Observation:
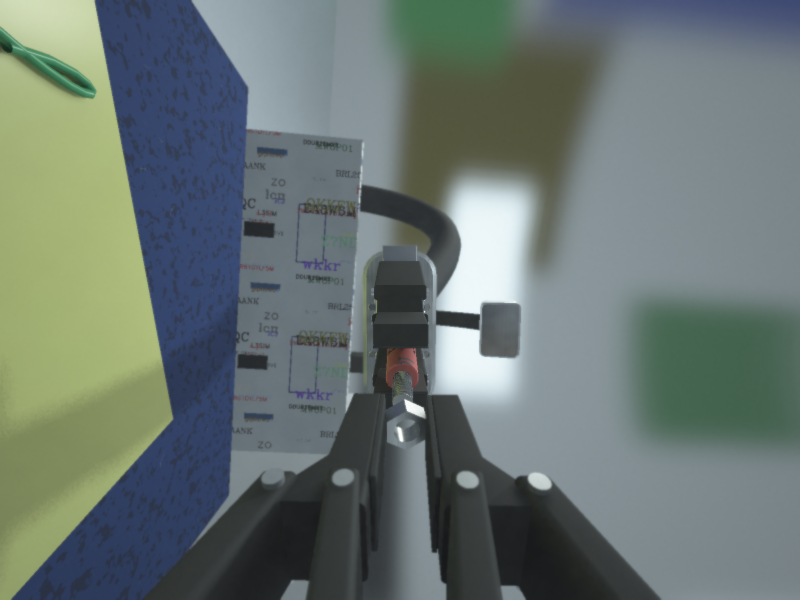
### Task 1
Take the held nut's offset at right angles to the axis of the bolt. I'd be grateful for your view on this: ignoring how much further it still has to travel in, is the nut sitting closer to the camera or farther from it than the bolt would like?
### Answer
closer
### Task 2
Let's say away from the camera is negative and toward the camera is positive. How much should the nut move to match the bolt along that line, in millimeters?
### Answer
-1.5 mm
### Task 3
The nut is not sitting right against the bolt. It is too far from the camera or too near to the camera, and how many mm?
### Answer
Too near to the camera, by 1.5 mm.
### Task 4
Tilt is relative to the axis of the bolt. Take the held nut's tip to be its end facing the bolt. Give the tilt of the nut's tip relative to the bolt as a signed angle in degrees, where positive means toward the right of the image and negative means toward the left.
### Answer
-6°
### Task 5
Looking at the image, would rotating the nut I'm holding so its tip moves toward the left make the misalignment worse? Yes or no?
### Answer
Yes
